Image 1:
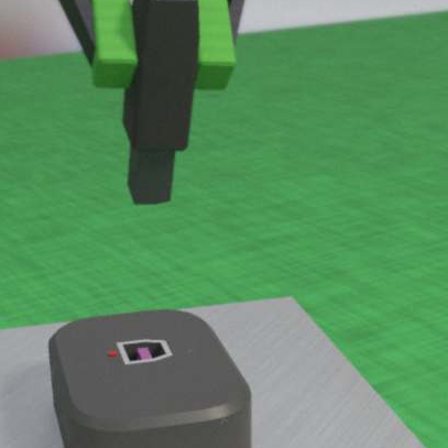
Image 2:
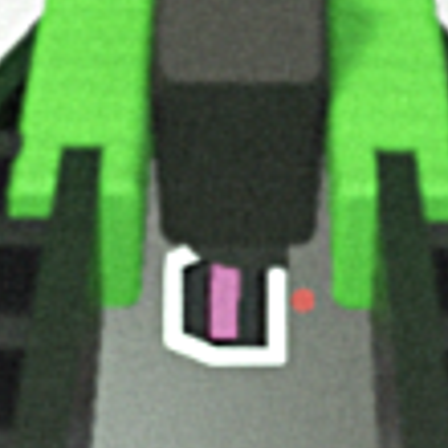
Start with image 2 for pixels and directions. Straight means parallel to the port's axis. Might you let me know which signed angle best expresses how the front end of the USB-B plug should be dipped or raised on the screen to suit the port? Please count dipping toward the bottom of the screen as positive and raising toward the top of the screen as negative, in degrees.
-12.3°
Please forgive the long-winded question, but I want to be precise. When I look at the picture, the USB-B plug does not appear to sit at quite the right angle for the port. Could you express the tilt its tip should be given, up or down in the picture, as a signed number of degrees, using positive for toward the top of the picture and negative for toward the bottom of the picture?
+12.3°
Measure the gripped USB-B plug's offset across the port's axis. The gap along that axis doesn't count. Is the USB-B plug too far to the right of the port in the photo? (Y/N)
N
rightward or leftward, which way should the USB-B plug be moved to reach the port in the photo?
rightward
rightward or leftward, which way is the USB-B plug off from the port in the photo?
leftward
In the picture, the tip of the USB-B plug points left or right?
right
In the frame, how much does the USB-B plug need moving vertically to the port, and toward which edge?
3.0 mm, toward the bottom edge
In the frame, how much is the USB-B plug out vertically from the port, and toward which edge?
3.0 mm, toward the top edge
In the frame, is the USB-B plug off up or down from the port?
up
